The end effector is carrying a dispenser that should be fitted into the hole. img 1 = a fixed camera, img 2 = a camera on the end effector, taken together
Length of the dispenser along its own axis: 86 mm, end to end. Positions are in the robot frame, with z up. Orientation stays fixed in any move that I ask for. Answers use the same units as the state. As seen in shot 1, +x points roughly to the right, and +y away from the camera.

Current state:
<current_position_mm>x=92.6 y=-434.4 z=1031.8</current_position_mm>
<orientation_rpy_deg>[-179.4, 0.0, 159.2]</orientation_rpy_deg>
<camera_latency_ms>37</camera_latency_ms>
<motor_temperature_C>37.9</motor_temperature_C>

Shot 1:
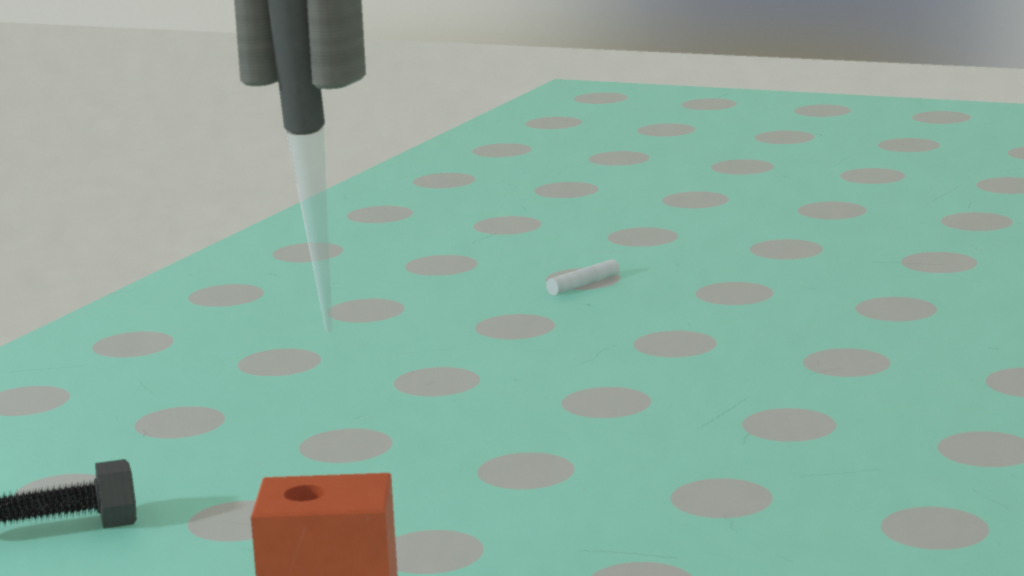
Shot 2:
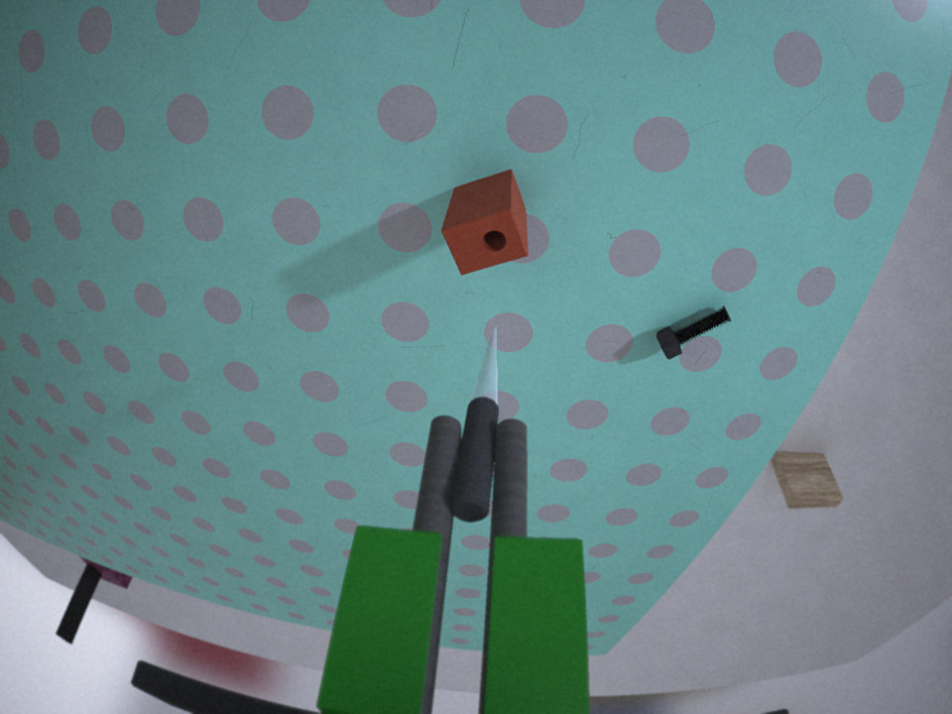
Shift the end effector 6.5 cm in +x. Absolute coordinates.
x=157.6 y=-434.4 z=1031.8

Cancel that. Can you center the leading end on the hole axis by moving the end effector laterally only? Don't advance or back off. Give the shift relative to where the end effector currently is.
x=-5.7 y=-19.0 z=0.0
